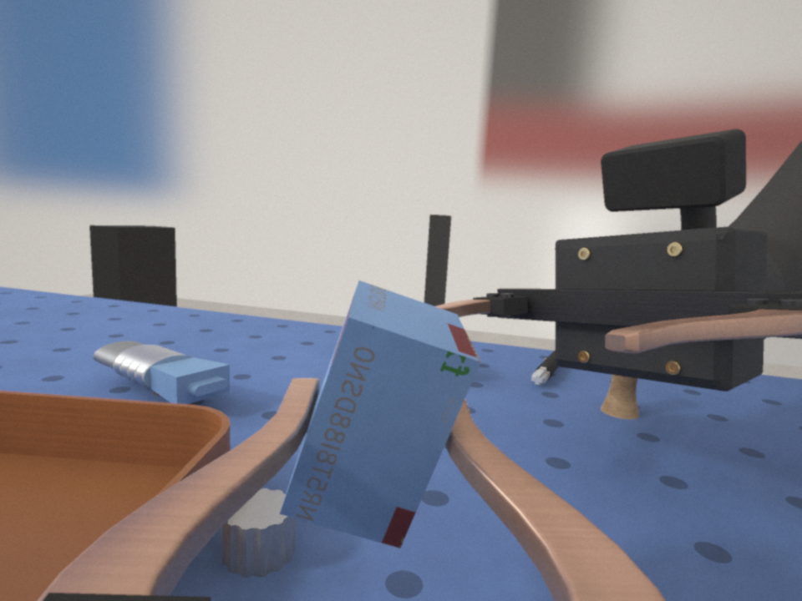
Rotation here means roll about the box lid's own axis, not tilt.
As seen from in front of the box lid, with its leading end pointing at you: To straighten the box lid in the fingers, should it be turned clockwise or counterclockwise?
Clockwise
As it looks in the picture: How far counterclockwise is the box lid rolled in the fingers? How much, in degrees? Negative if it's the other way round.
-17
